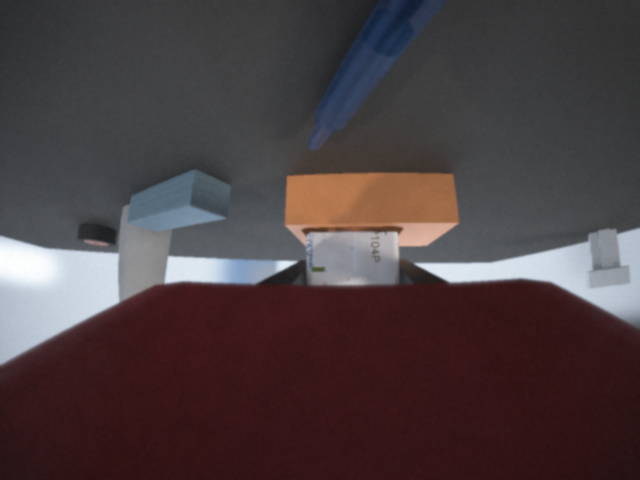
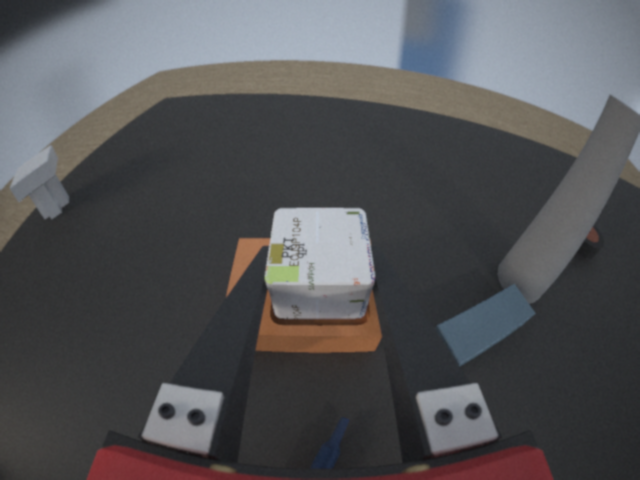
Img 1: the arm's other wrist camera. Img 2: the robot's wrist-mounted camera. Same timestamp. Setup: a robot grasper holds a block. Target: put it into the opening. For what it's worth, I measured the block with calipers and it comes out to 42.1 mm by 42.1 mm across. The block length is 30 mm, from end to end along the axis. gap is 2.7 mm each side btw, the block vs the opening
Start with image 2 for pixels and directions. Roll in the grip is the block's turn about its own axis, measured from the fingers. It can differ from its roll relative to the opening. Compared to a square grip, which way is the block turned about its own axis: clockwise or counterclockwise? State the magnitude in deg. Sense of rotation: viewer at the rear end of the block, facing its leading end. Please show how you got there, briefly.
Across its leading end, its midline runs from (279, 280) to (360, 280)
Square in the fingers, that would run from (279, 280) to (360, 280)
So it's rolled about 0°
So: 0°
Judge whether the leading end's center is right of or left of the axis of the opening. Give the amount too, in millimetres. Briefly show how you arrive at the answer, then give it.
Leading end at (320, 281), opening at (320, 282)
Gap along the axis ≈ 1.3 mm
Pushed straight in, it lands at (320, 282)
Its miss has a component of 0.0 px right
Scale that way ≈ 1.99 px/mm
Offset = 0.0 / 1.99 = 0.0 mm
So: 0.0 mm
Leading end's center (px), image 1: (352, 239)
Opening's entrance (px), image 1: (352, 237)
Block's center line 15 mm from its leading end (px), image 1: (352, 268)
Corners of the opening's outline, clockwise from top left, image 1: (298, 227), (405, 225), (391, 244), (313, 245)
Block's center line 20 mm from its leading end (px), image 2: (320, 256)
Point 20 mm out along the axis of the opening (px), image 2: (320, 258)
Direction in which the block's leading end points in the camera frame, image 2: [0.00, 0.66, 0.75]
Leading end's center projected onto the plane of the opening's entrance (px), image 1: (352, 237)
